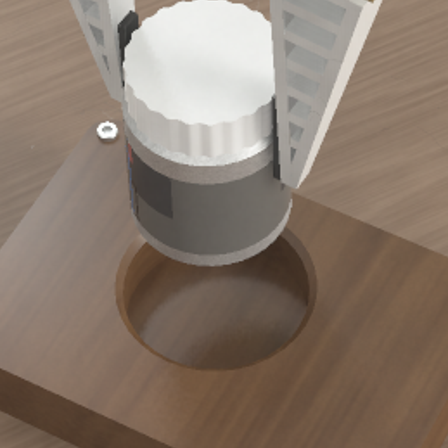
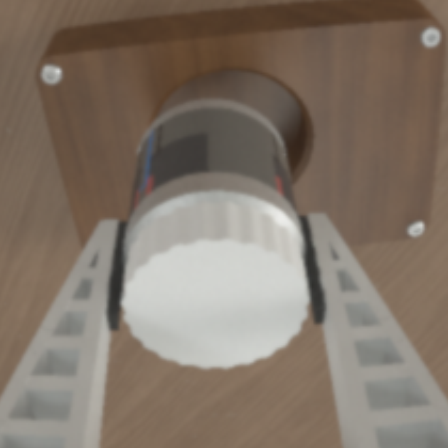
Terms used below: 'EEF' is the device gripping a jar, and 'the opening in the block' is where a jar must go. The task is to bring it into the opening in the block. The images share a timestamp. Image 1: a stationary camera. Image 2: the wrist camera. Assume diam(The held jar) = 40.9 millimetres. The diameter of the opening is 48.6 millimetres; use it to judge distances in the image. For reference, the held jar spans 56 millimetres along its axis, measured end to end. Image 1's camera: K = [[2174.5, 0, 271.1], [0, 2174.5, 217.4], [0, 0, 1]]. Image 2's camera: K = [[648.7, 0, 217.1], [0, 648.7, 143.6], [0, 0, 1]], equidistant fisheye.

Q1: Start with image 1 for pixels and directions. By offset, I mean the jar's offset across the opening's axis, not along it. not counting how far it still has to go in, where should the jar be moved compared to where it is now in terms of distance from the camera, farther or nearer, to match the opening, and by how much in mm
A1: nearer, 10.1 mm
